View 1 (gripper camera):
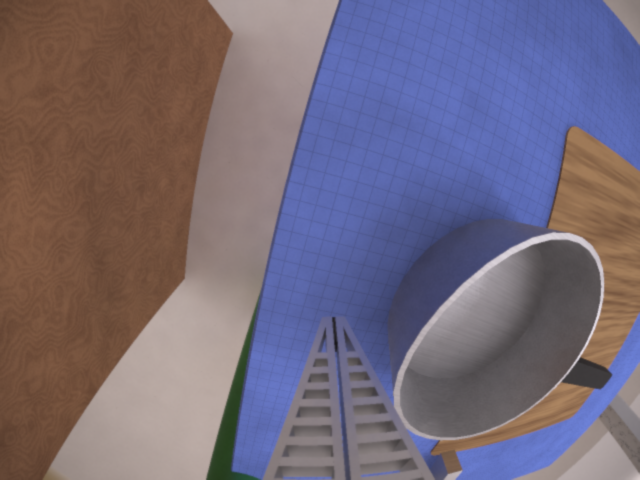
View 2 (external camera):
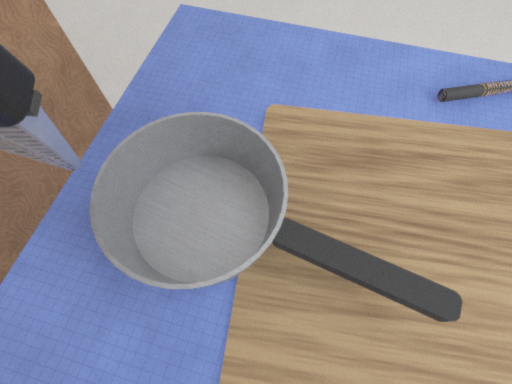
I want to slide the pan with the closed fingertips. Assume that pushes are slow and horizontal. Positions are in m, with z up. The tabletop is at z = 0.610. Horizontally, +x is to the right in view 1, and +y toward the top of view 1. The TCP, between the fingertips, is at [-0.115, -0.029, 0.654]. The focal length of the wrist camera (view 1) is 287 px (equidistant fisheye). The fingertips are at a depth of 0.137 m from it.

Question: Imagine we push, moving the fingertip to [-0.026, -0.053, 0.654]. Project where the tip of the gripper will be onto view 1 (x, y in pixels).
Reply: [478, 343]

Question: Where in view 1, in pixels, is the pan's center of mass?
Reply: [496, 328]

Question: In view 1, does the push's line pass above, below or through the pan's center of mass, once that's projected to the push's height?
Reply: Through it

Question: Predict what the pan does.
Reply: It slides along with almost no turn.
